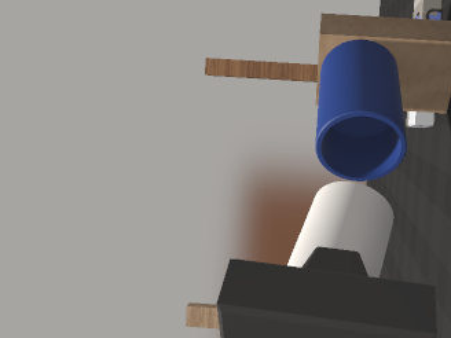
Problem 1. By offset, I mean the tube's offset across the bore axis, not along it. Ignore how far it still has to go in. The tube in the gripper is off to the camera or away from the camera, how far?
Away from the camera, 4.5 mm.
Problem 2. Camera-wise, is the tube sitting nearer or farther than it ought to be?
farther
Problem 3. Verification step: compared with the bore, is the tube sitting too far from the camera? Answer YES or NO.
YES
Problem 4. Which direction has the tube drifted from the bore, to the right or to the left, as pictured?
It has drifted to the left.
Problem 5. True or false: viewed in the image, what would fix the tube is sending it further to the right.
True
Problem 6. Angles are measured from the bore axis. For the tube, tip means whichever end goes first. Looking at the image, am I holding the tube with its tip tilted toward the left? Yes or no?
No
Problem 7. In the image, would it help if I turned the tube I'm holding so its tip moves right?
No
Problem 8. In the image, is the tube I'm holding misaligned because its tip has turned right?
Yes
